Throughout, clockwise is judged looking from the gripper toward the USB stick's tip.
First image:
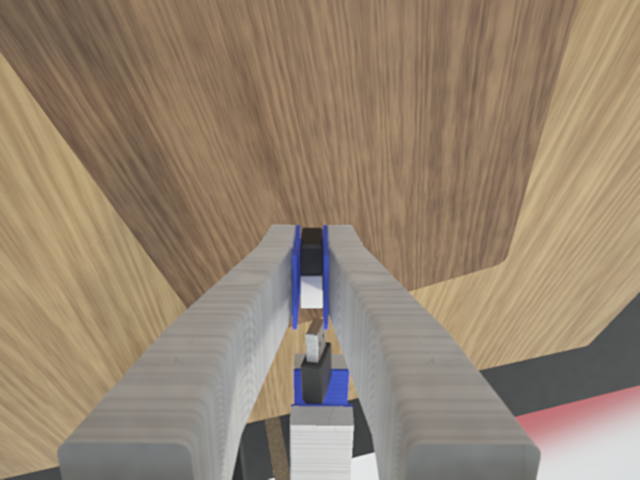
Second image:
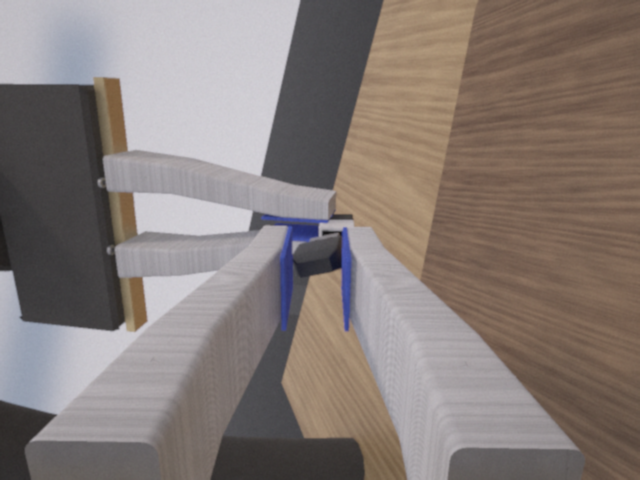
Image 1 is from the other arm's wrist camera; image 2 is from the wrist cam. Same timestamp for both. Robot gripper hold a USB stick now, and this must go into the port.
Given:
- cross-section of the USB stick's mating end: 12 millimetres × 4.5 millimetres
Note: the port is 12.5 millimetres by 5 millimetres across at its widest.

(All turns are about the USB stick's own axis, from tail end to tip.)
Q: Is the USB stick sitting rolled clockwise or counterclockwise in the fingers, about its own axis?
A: counterclockwise
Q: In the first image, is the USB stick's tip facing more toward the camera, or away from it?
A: toward
